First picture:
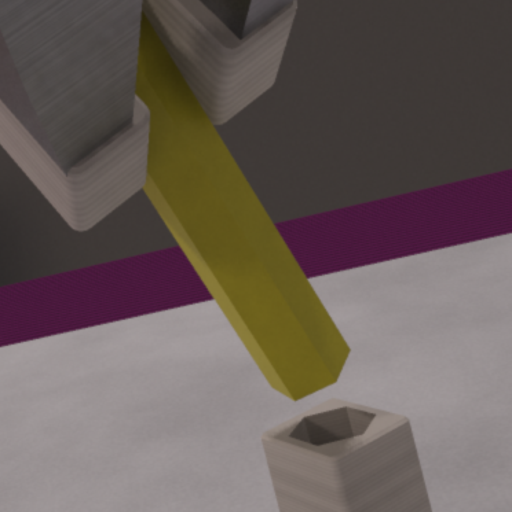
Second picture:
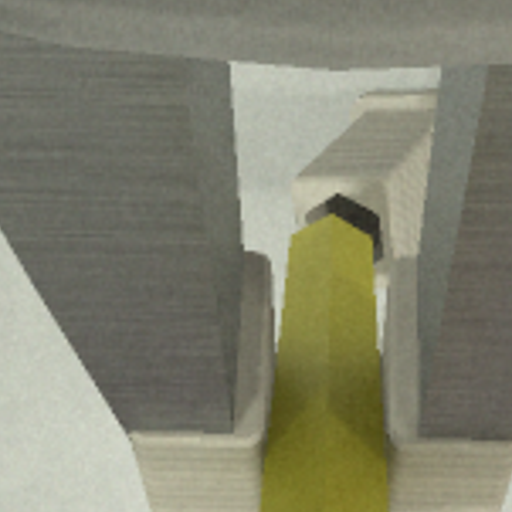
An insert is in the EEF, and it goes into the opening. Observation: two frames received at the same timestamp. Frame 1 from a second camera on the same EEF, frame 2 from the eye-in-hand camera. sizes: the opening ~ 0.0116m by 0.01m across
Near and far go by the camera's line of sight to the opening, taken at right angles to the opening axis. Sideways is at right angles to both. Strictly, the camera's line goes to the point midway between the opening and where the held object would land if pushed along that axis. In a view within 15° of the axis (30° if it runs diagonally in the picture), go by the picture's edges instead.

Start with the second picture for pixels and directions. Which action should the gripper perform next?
Tilt the insert's rear end 13 deg left and 18 deg away from the camera, pivoting on its tip. Roll it 9 deg counterclockwise, as seen from its rear end. Move the insert 0.6 mm left and 1.4 mm away from the camera. Then guide it straight in.
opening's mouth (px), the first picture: (332, 425)
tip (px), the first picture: (310, 368)
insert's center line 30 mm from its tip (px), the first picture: (191, 178)
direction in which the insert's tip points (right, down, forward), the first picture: [0.52, 0.82, 0.24]
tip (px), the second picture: (330, 258)
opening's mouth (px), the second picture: (344, 235)
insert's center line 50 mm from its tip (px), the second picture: (325, 460)
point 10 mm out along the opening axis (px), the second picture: (314, 268)
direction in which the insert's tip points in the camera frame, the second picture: [0.01, -0.47, 0.89]
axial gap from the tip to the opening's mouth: 8.1 mm
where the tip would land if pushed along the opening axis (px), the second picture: (354, 231)
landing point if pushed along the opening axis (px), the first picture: (326, 430)
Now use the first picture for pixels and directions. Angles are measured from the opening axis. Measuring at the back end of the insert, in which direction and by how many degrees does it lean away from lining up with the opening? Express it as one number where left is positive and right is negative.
+16°
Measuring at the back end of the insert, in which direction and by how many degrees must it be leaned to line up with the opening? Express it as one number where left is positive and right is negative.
-16°
